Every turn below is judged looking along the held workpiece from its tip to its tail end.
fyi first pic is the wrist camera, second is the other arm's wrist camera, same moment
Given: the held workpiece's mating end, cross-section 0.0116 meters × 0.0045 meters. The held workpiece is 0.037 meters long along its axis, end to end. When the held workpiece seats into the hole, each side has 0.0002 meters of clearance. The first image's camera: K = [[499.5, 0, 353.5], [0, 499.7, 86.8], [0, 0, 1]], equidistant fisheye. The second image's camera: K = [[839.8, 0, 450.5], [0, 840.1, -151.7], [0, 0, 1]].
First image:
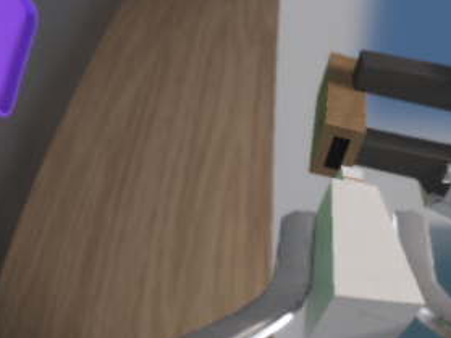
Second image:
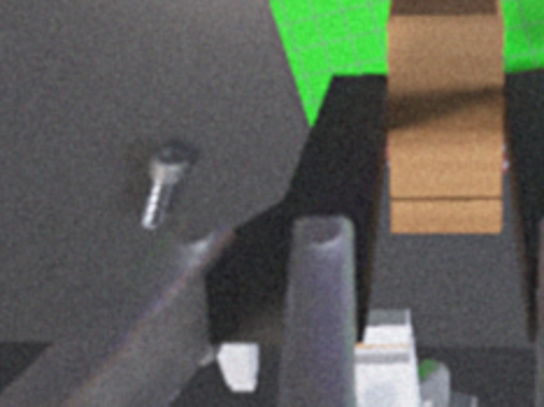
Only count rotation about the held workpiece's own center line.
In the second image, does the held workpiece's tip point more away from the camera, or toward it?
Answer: Toward
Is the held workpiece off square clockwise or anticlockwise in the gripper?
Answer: Anticlockwise
